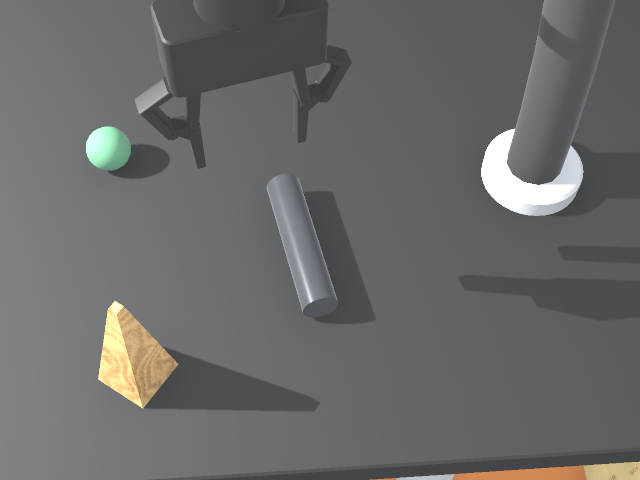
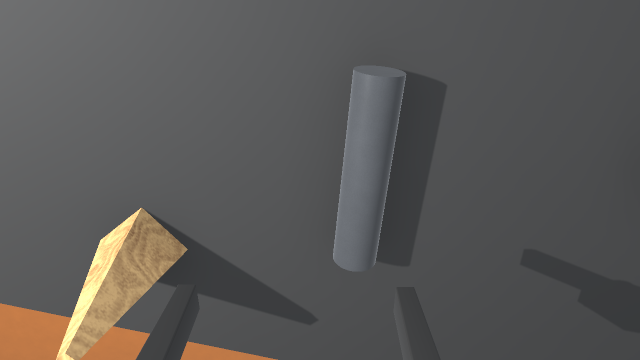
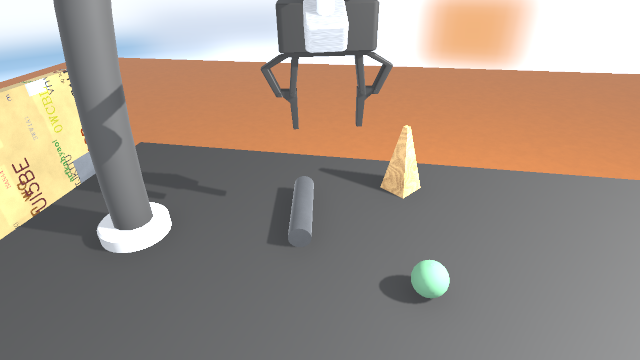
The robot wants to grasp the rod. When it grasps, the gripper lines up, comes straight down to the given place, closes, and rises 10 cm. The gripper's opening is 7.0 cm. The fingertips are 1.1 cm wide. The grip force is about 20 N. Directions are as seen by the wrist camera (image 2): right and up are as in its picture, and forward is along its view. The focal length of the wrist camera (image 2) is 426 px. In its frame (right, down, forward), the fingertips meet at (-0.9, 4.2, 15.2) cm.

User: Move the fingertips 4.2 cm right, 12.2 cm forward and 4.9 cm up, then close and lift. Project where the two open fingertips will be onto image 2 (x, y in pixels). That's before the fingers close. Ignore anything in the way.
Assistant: (318, 168) and (427, 169)

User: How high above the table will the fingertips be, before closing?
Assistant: 1.1 cm

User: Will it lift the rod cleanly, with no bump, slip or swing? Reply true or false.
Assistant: true
